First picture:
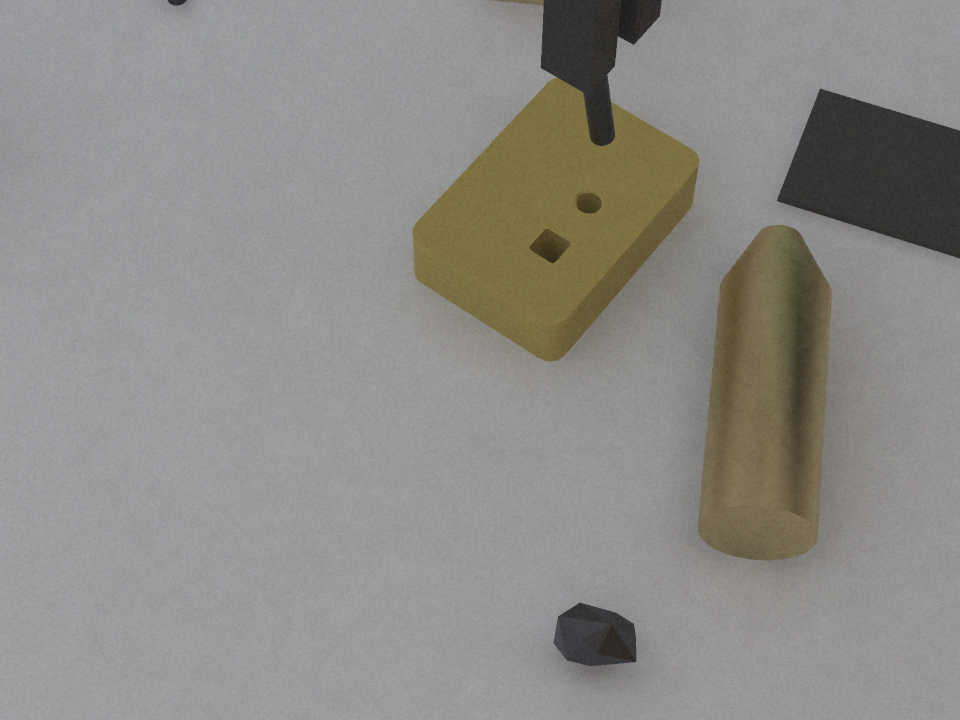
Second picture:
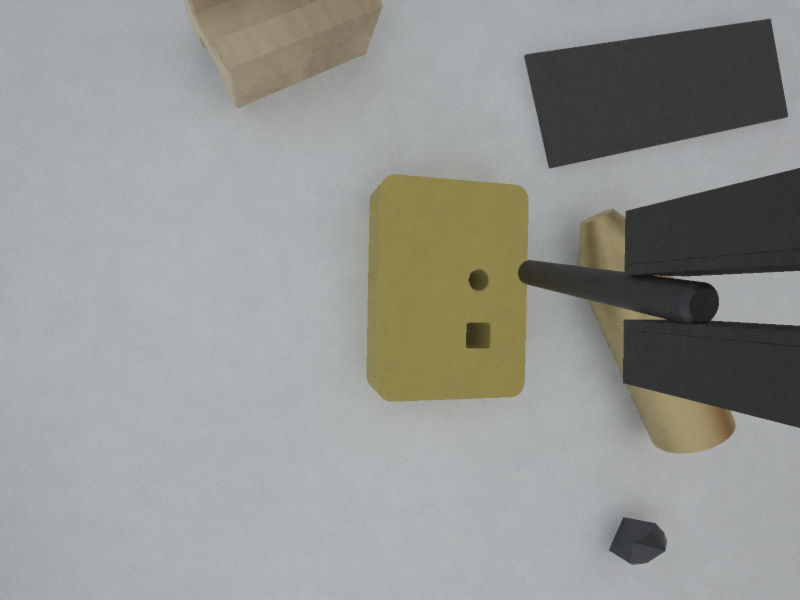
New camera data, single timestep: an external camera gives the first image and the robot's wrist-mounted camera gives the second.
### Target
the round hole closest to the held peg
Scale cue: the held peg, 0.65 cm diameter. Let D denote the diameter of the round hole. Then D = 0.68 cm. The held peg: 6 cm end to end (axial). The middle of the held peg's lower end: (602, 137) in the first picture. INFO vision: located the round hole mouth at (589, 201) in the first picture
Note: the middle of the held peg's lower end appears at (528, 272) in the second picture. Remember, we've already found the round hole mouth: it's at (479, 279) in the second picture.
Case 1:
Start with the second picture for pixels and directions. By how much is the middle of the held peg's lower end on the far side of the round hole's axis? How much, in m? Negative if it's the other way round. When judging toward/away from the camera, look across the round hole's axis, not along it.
+0.002
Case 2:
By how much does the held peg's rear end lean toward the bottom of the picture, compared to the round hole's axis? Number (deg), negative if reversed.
+7
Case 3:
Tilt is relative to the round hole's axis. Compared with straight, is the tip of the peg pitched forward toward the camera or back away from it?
The tip is pitched back away from the camera.
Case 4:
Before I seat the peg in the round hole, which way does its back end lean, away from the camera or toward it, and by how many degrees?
Toward the camera, by 5 degrees.
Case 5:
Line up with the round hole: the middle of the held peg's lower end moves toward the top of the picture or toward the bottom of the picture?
down
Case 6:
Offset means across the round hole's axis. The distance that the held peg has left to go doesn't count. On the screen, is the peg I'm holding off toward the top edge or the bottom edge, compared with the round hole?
top
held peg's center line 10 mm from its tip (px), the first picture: (599, 114)
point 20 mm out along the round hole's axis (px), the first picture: (593, 156)
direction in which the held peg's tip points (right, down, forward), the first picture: [0.13, 0.47, 0.88]
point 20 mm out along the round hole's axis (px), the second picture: (507, 277)
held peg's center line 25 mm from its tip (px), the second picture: (577, 281)
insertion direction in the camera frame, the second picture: [-0.26, -0.02, 0.97]
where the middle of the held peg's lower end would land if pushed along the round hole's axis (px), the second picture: (484, 276)
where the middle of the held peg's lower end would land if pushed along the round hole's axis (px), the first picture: (596, 202)
